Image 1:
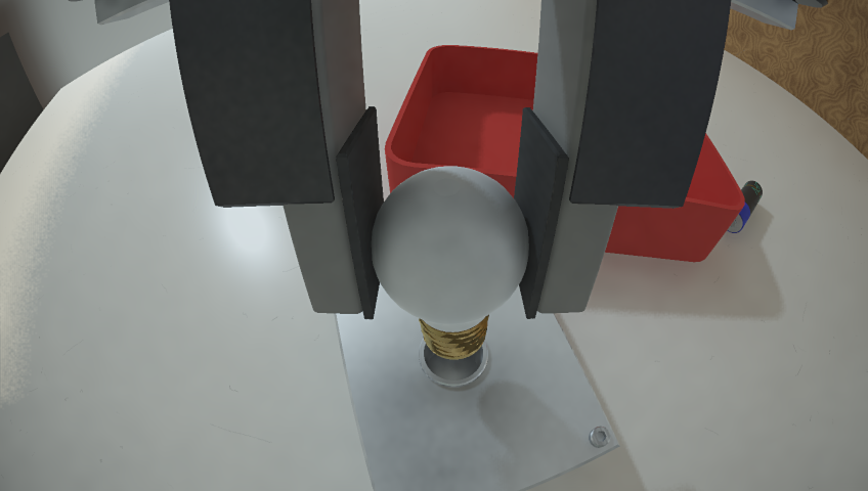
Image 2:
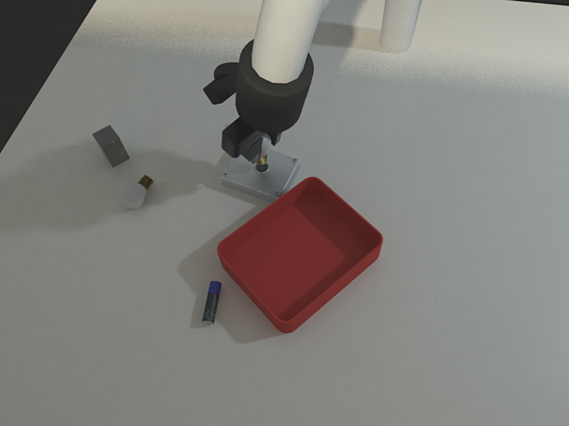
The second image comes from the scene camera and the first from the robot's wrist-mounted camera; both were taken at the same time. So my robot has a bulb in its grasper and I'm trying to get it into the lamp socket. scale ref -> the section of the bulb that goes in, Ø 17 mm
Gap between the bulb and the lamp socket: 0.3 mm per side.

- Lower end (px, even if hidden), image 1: (454, 331)
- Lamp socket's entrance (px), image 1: (453, 352)
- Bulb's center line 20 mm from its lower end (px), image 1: (452, 290)
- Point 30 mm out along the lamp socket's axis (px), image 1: (457, 301)
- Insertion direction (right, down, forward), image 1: [0.00, 0.63, 0.77]
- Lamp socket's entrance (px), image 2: (261, 166)
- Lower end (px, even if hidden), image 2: (261, 160)
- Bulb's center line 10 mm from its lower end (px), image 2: (260, 155)
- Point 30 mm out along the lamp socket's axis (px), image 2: (259, 153)
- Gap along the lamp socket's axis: 14.4 mm
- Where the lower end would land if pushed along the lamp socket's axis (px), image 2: (261, 166)
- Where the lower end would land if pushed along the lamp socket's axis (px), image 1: (453, 352)

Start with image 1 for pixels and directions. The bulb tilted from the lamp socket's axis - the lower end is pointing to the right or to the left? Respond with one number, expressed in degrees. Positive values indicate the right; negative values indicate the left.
3

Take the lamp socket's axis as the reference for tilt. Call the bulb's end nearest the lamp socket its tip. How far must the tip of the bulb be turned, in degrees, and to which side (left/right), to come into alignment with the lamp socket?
3 degrees, left
